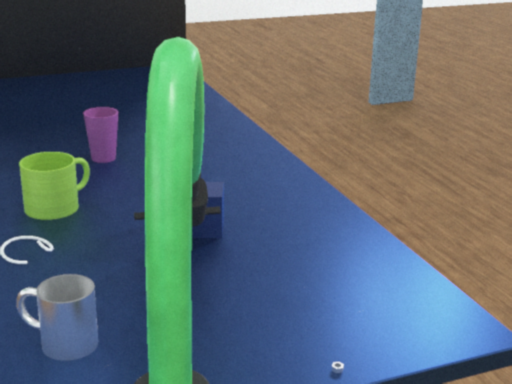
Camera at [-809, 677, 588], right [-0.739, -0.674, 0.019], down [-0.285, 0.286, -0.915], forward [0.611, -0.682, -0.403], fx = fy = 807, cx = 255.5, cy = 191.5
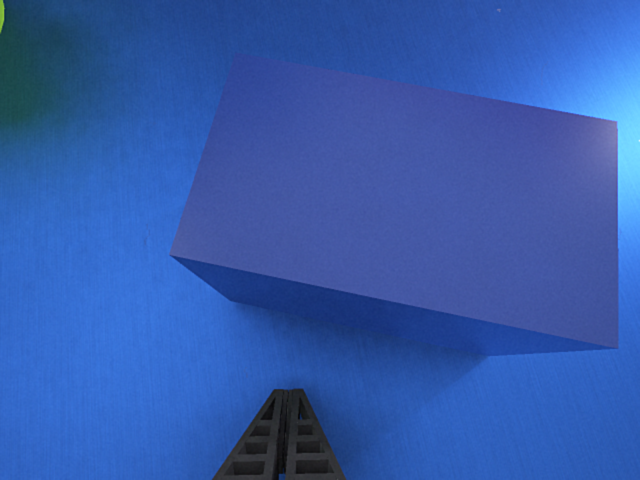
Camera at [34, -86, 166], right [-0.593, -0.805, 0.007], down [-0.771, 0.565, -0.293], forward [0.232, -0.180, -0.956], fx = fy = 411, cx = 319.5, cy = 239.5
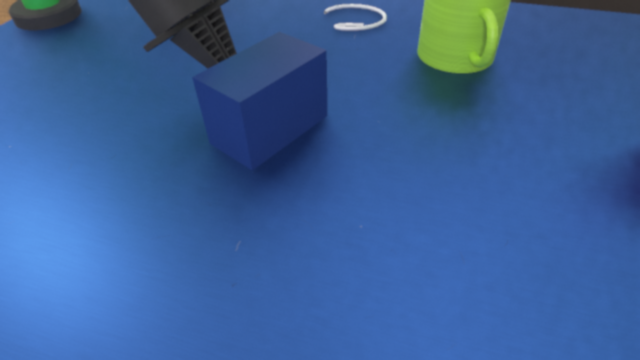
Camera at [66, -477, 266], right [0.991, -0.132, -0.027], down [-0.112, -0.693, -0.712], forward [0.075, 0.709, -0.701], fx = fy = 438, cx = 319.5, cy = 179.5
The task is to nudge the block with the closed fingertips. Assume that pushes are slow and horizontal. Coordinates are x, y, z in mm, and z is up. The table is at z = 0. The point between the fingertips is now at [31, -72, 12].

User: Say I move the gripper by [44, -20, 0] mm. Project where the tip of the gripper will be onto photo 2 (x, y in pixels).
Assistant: [266, 266]

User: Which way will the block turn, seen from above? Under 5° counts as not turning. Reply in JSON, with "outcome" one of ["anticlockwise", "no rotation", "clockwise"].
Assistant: {"outcome": "clockwise"}
